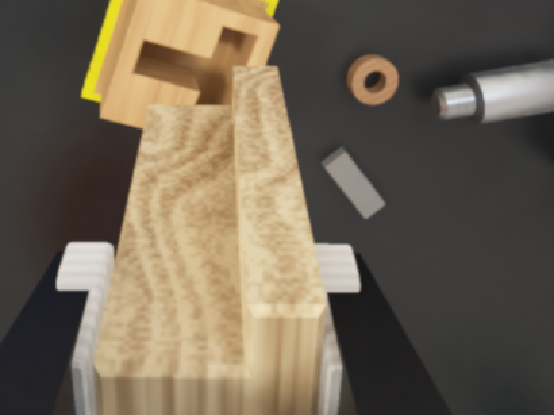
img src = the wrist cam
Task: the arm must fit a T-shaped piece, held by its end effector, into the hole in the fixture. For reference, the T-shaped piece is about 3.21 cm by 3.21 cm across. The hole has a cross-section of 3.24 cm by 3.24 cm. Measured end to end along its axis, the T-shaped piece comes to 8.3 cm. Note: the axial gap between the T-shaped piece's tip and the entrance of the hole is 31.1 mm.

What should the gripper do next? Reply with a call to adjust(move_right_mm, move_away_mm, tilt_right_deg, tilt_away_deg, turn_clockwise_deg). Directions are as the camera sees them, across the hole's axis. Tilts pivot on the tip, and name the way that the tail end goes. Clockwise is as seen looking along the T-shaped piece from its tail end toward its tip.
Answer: adjust(-0.9, -3.8, 10, -3, 19)
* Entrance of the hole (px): [190, 72]
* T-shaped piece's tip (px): [211, 121]
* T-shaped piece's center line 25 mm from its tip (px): [211, 174]
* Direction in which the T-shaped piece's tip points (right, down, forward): [0.00, -0.37, 0.93]
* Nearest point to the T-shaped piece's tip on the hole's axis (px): [203, 109]
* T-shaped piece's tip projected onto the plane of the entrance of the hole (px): [197, 82]
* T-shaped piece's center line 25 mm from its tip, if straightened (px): [228, 164]
